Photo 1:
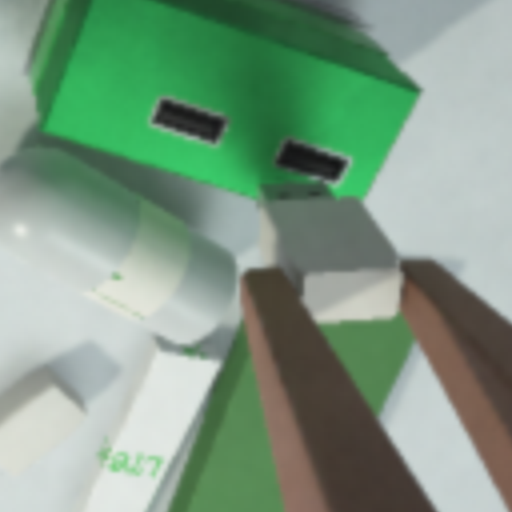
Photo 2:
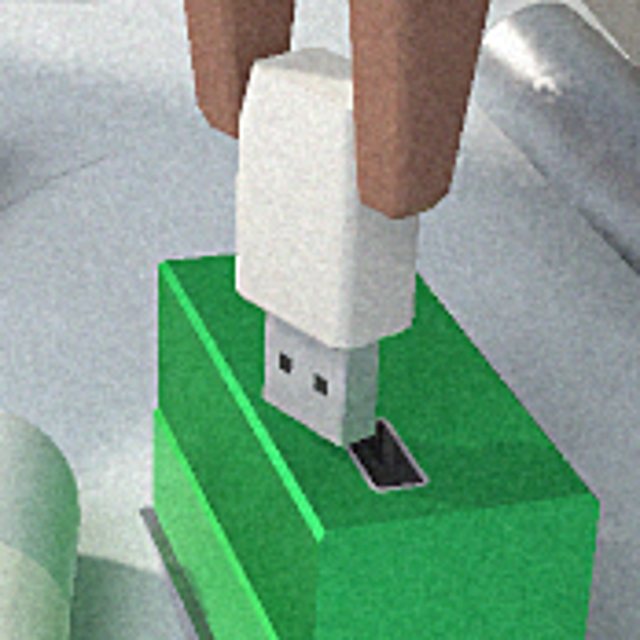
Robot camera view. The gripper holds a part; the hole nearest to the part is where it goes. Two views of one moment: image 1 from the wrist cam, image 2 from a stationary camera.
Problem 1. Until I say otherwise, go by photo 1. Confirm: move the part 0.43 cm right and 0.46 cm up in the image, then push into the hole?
No. Roll the part 23 degrees clockwise, as seen from its back end. Then make that move, and push it straight in.
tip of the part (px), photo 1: [290, 193]
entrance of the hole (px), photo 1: [312, 161]
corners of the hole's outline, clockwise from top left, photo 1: [287, 138], [349, 159], [337, 183], [275, 163]
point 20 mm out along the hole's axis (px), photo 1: [345, 210]
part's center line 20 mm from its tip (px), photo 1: [321, 245]
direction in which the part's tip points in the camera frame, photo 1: [-0.03, -0.45, 0.89]
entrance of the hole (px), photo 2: [379, 454]
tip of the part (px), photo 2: [318, 417]
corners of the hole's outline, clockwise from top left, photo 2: [336, 426], [382, 420], [424, 482], [376, 489]
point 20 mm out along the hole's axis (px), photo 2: [390, 274]
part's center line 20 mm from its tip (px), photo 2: [326, 235]
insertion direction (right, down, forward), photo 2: [-0.03, 0.88, 0.48]
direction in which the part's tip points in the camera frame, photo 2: [-0.03, 0.88, 0.48]
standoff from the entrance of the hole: 0.36 cm
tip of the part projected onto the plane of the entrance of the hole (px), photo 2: [316, 448]
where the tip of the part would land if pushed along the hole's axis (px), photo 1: [285, 185]
